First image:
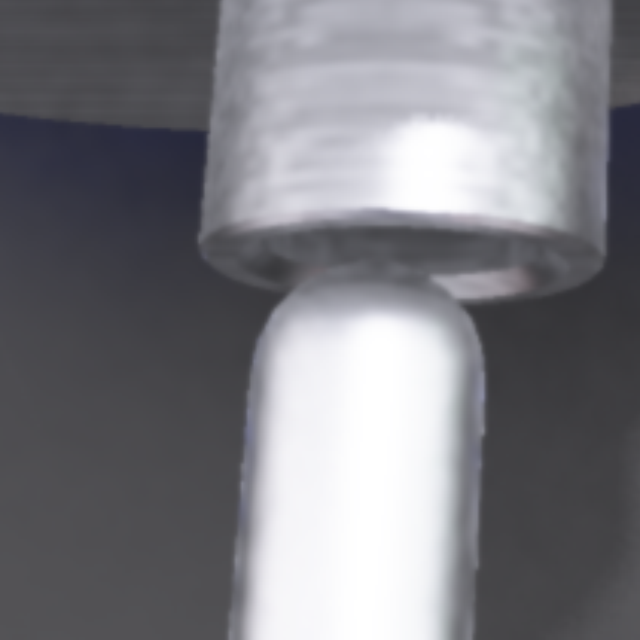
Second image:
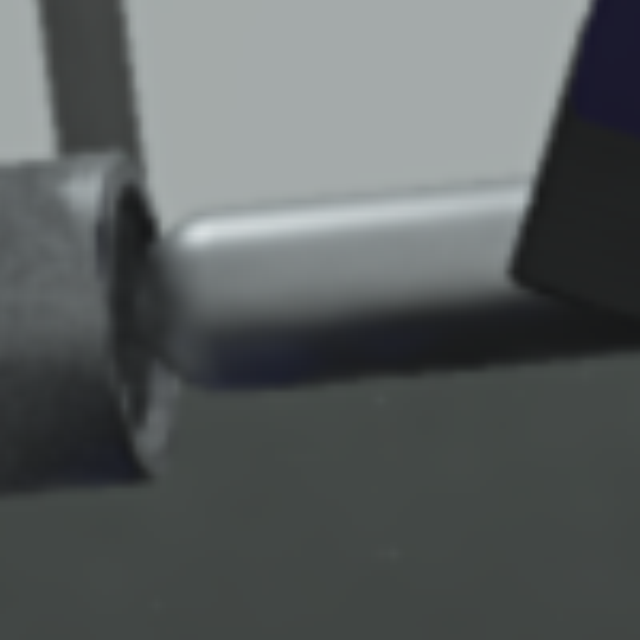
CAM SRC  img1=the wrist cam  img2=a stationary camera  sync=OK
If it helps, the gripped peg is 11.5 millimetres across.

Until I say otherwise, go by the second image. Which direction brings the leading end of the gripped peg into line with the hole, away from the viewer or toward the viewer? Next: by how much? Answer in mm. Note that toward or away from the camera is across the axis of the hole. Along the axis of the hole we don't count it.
1 mm away

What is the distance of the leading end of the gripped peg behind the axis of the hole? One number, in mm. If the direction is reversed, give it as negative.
-1

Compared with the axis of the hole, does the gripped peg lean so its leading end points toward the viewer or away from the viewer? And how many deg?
0 degrees

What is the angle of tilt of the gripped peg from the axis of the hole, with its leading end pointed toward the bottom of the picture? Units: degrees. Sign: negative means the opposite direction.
0
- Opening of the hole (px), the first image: (403,265)
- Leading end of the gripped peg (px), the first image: (375,265)
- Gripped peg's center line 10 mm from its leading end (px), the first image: (362,468)
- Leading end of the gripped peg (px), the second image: (139,309)
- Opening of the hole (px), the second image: (142,316)
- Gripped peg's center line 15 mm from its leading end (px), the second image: (384,284)
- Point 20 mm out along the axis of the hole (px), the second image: (467,283)
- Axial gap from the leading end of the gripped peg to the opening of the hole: 0 mm
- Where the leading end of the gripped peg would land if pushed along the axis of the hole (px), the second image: (137,309)
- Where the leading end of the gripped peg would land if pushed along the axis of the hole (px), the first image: (375,262)
